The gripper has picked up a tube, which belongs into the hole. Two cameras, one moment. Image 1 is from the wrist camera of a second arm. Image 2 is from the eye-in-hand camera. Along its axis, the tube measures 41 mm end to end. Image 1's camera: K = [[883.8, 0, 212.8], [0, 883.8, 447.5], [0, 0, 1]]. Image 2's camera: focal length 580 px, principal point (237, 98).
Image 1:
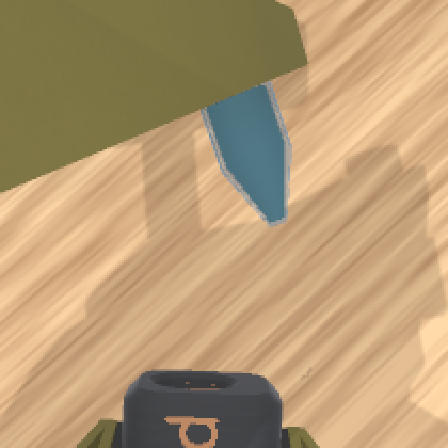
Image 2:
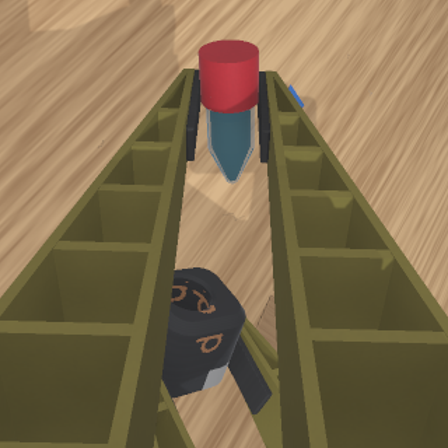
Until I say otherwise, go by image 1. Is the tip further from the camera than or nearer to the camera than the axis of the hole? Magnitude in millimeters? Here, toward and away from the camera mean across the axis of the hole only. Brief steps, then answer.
Image 1: tip at (278, 224), hole at (193, 380)
Image 2: tip at (232, 180), hole at (188, 291)
Let g be the gap along the axis, d the offset away from image 1's camera, and s the offset to the right in image 1
s ≈ 13.9 mm
In image 1 it looks 28.8 mm out along the axis: 0.98 g + 0.19 d - 0.01 s = 28.8
In image 2 it looks 1.2 mm across the axis (right is positive): -0.66 d + 0.75 s = 1.2
Solving: g = 26.8 mm, d = 14.0 mm
=> 14.0 mm further

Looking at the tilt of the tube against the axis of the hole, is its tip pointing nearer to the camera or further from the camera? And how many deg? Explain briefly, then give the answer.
If it were straight, the tube would be seen about 89° from end-on
It's seen about 89° from end-on
Its tail end leans 89 - 89 = 0°
=> 0 degrees
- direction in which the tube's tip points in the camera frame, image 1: [0.34, 0.91, 0.22]
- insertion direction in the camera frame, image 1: [-0.04, 0.96, 0.26]
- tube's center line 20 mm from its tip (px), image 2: (230, 121)
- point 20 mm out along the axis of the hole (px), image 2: (210, 229)
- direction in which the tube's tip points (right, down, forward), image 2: [0.02, 0.89, 0.46]
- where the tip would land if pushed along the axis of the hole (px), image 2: (204, 256)
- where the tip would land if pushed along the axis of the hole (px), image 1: (270, 369)

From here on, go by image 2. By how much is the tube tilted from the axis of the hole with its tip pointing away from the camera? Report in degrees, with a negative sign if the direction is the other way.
15

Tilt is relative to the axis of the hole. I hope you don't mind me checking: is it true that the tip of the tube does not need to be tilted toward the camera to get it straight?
No
